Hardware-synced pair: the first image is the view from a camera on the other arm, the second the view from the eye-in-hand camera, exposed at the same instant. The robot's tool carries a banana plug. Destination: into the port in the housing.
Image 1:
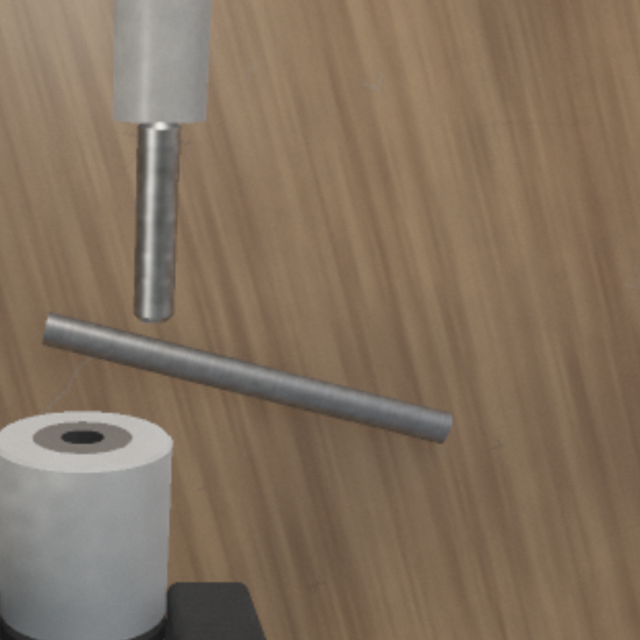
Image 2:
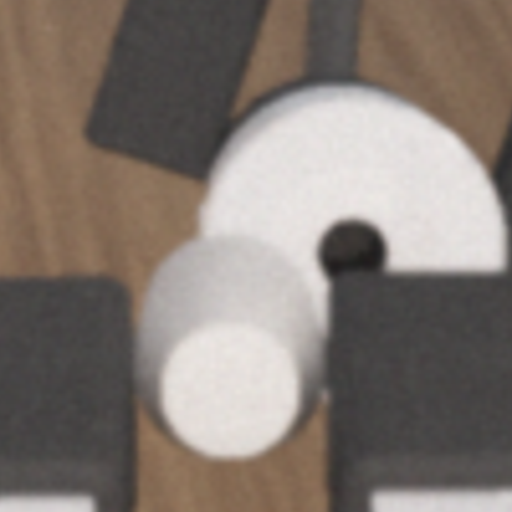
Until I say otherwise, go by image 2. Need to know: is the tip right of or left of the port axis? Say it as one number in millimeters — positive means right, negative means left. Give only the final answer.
-7.4
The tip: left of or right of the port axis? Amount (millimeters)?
left, 7.4 mm
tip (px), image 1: [153, 320]
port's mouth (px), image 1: [82, 437]
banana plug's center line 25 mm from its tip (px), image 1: [162, 32]
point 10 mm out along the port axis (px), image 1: [82, 338]
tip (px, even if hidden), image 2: [228, 277]
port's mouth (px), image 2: [352, 253]
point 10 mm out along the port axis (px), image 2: [361, 272]
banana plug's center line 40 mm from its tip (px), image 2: [230, 386]
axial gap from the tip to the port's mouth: 11.2 mm
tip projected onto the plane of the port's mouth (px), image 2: [228, 256]
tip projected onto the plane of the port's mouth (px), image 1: [150, 429]
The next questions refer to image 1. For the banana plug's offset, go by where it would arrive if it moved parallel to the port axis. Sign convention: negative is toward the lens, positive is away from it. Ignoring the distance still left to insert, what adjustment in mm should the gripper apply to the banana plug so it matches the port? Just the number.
-2.7
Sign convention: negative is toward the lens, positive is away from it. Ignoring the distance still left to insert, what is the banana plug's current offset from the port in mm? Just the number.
2.7
